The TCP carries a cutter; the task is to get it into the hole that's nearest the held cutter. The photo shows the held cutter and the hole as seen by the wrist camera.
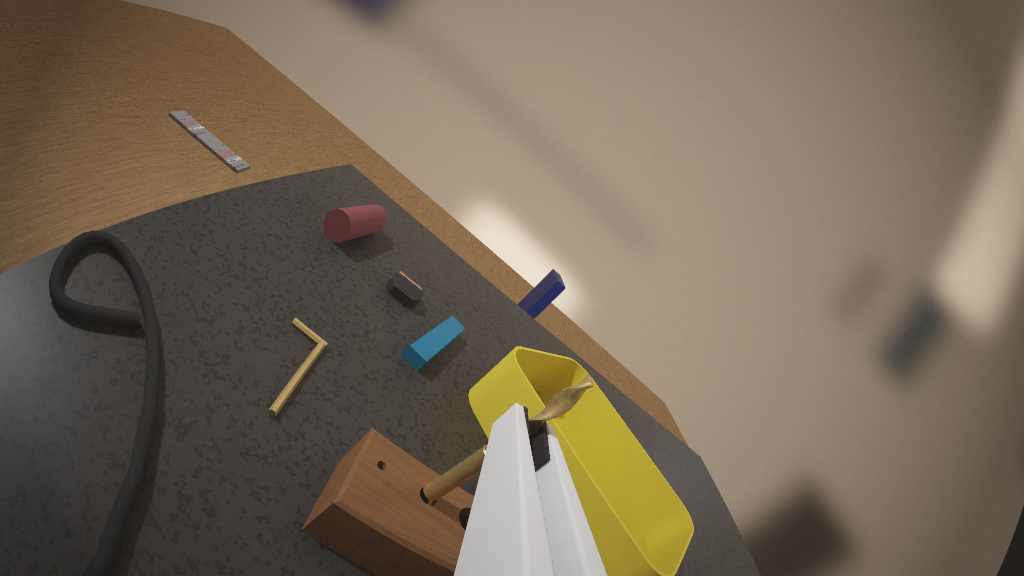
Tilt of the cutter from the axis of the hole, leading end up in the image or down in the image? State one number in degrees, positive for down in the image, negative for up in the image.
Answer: -2.1
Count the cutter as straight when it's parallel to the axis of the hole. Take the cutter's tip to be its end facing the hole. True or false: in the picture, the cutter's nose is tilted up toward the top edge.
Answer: True
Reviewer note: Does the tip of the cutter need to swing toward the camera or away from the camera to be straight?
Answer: The tip needs to swing 1.8° away from the camera.
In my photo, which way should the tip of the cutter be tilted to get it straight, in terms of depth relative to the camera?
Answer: Away from the camera
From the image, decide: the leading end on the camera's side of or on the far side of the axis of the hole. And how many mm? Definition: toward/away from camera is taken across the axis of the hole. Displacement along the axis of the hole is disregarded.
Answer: Camera's side, 1 mm
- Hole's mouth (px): (428, 496)
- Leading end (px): (429, 493)
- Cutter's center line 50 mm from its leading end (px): (522, 431)
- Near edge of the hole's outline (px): (422, 500)
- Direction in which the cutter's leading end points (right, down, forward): [-0.71, 0.66, 0.24]
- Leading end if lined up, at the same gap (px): (431, 494)
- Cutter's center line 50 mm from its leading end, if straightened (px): (517, 428)
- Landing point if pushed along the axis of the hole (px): (426, 495)
